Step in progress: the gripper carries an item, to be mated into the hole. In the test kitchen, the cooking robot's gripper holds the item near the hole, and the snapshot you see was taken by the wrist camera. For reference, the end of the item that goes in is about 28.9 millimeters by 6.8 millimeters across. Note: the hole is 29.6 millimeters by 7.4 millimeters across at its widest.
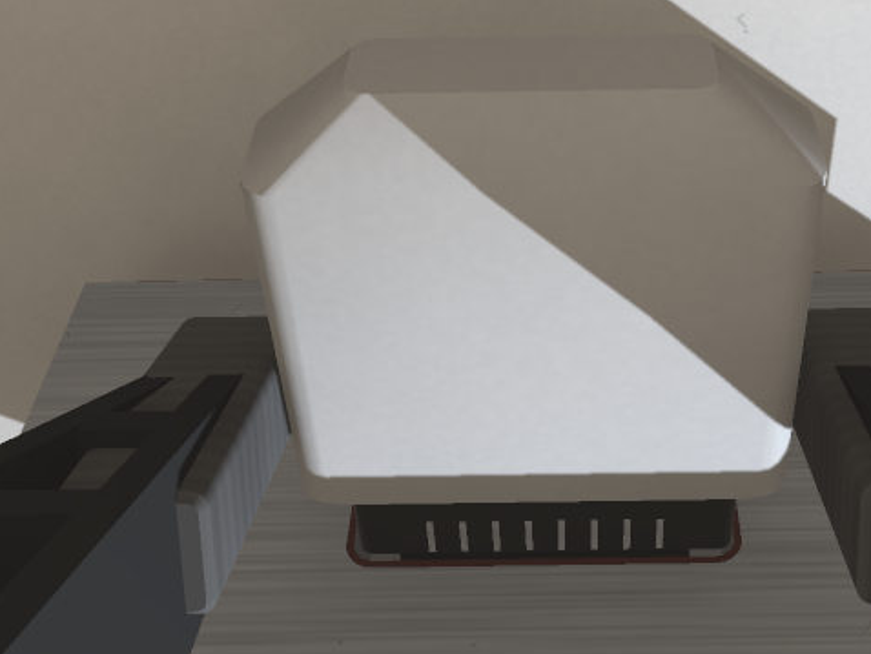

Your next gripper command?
It's lined up and straight, so slide it straight in.

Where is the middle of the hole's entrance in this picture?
[544, 518]

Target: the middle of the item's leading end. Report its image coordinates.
[546, 516]

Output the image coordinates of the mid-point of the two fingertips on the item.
[542, 358]

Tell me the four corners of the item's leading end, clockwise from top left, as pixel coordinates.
[368, 484], [724, 479], [733, 550], [358, 556]

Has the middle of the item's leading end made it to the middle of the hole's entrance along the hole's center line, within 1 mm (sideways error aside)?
yes

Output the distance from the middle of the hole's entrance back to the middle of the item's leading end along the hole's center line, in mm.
0 mm

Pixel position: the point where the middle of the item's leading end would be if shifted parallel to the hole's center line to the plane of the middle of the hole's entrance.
[546, 518]

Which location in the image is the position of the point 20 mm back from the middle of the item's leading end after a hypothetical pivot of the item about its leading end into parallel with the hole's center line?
[540, 335]

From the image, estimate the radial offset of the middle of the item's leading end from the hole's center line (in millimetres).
0 mm
